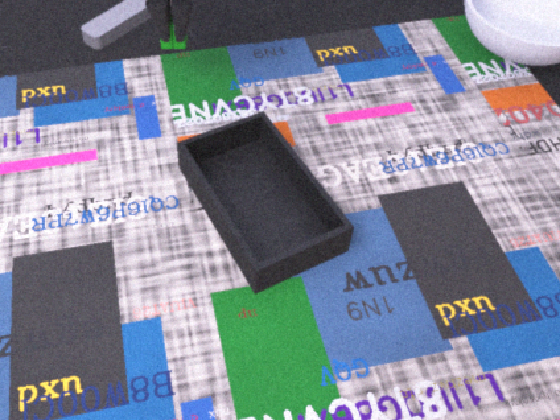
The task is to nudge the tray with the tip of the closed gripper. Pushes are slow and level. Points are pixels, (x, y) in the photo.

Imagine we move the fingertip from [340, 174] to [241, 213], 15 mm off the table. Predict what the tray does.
It slides, and turns clockwise by about 35° (seen from above).
